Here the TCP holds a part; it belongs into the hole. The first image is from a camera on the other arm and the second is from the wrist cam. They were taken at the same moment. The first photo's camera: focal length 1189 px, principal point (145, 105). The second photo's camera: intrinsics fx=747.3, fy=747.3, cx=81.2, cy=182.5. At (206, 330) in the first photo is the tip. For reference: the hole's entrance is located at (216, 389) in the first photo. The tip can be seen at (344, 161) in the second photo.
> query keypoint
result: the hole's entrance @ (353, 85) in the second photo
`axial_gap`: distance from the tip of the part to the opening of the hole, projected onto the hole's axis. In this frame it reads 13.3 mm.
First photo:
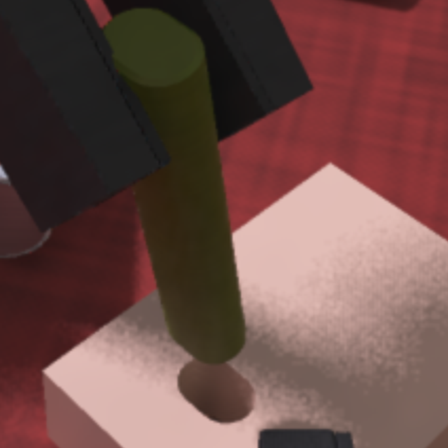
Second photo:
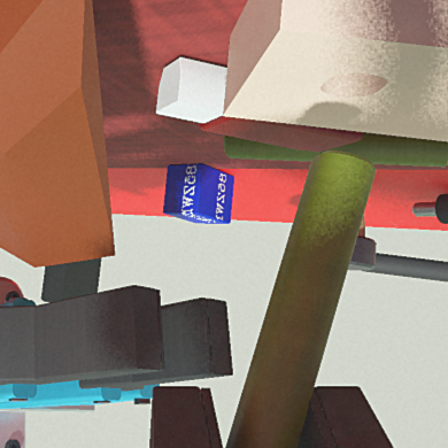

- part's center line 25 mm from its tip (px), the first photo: (186, 230)
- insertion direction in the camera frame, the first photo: [-0.01, 0.75, 0.66]
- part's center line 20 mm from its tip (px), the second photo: (308, 281)
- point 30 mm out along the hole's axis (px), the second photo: (341, 268)
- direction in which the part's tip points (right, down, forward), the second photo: [0.33, -0.93, 0.15]
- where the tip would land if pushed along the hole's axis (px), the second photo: (349, 81)
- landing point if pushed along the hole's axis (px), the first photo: (202, 386)

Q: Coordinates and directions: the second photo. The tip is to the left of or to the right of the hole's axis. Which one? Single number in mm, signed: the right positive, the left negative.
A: -0.6

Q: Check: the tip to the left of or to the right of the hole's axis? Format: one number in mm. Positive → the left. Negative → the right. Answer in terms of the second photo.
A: 0.6

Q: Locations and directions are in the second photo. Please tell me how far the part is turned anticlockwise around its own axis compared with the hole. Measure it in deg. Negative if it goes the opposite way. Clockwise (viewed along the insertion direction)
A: -1

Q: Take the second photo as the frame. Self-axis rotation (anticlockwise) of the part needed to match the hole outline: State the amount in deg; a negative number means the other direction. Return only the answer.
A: 1

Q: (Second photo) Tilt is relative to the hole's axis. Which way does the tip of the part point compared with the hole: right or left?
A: Right

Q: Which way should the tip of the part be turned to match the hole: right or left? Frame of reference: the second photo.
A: Left

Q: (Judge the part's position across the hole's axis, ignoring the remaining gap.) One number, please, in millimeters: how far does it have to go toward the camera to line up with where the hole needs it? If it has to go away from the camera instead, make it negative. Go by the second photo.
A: -2.0 mm

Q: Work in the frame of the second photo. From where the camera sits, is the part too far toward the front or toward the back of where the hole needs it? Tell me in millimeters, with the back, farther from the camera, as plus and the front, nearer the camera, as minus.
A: -2.0 mm
